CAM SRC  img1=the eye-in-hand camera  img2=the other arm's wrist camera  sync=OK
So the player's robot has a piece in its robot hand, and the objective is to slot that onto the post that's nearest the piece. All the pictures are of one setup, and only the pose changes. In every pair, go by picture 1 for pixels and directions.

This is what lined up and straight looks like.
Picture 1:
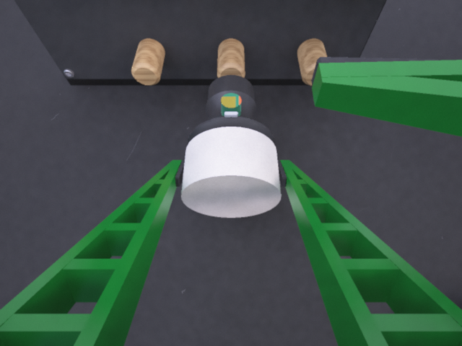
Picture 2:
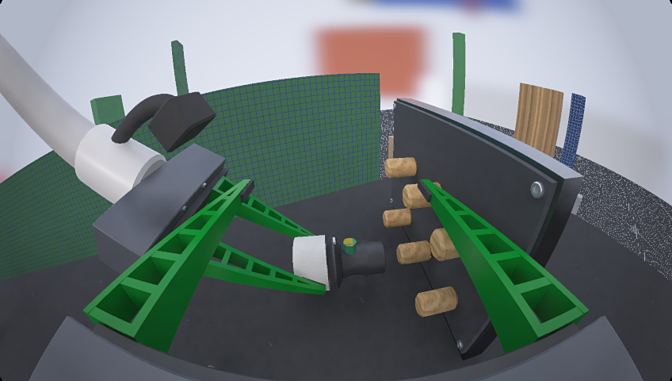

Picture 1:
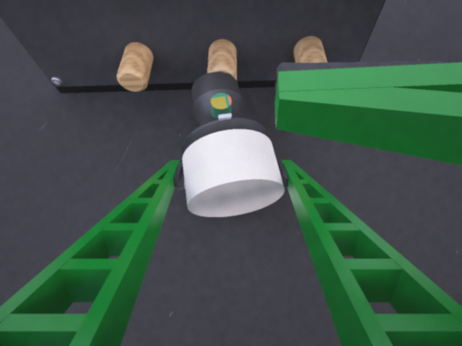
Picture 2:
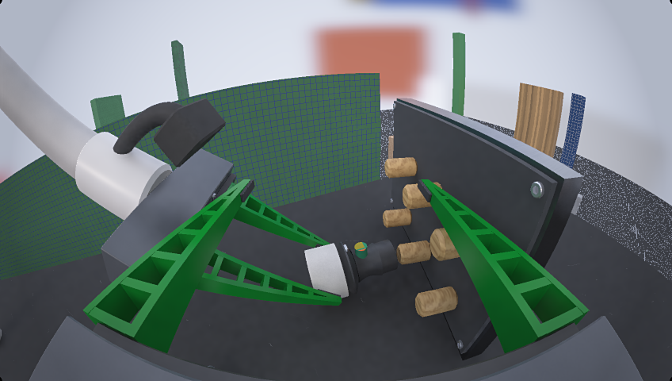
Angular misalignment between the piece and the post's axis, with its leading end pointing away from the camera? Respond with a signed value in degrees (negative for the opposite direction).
-4
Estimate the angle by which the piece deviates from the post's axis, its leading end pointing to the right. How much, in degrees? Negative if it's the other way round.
-10
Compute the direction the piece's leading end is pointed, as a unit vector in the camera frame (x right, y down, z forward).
[-0.17, -0.88, 0.43]

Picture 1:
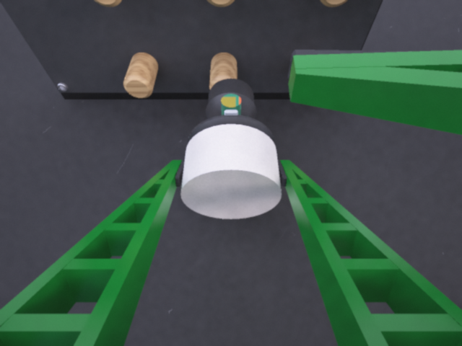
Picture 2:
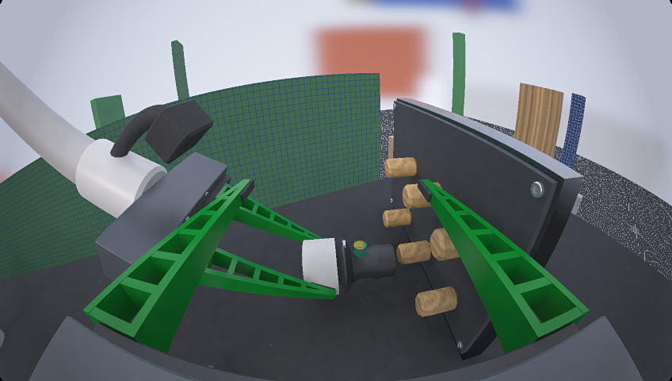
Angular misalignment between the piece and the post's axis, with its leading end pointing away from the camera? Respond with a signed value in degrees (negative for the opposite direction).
0
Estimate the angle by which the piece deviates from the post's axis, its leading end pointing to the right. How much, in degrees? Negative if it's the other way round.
0
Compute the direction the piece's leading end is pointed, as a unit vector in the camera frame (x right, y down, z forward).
[0.00, -0.83, 0.56]

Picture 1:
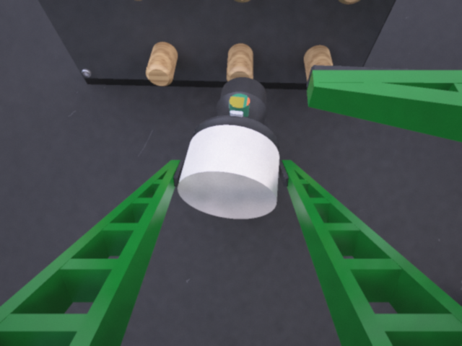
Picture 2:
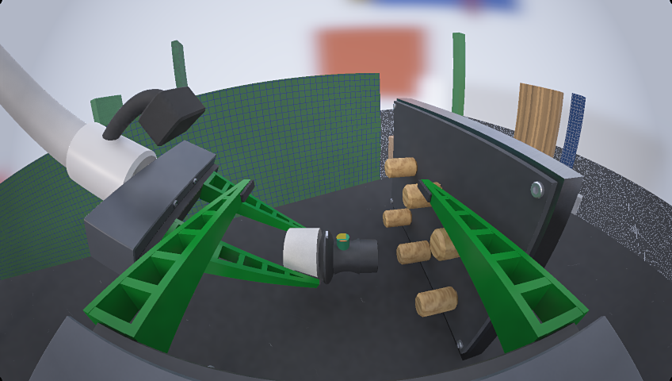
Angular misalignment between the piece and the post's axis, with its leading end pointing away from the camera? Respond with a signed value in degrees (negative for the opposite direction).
1
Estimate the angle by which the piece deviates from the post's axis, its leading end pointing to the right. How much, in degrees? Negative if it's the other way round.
6
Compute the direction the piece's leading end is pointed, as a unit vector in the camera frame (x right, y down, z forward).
[0.14, -0.84, 0.53]

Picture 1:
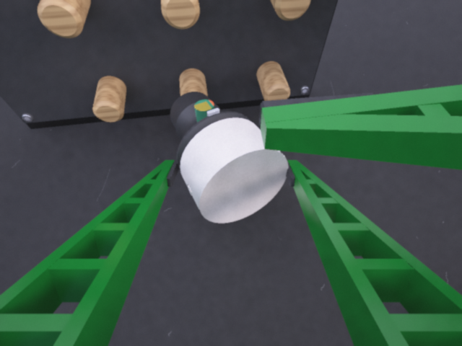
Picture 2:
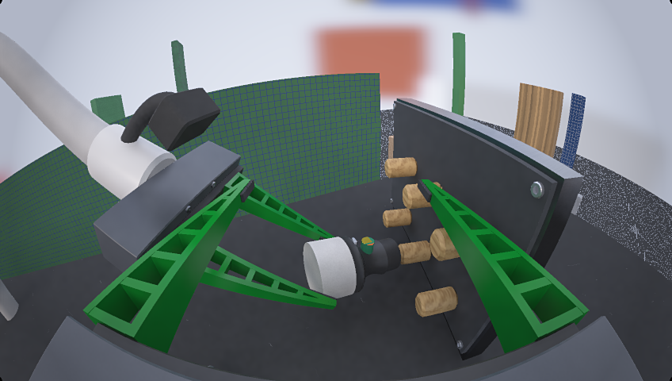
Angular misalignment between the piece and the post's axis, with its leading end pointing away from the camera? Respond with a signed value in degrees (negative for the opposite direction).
9
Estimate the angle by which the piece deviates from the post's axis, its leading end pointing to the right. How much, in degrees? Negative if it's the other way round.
-18
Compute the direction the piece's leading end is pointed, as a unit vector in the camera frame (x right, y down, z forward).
[-0.45, -0.65, 0.61]

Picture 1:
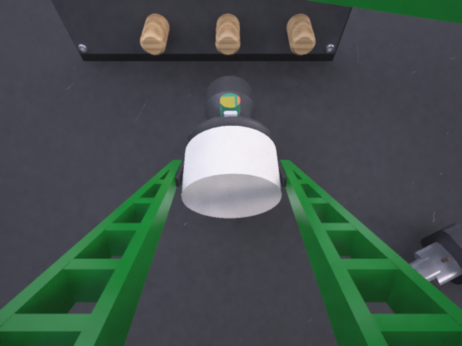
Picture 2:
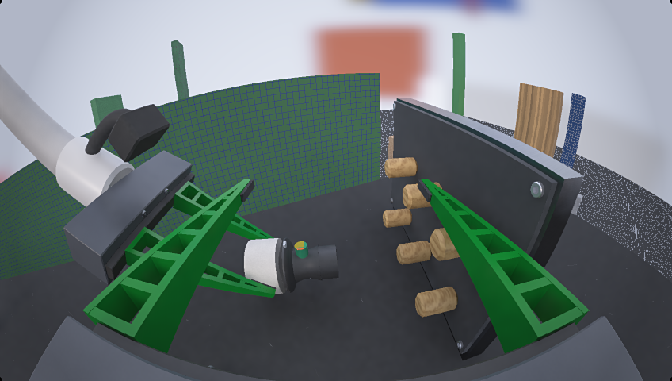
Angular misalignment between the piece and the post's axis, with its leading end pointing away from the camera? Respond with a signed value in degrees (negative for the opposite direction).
0
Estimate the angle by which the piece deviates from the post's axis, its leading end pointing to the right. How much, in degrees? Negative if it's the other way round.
-1
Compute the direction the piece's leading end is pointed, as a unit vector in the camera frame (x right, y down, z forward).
[-0.02, -0.85, 0.52]
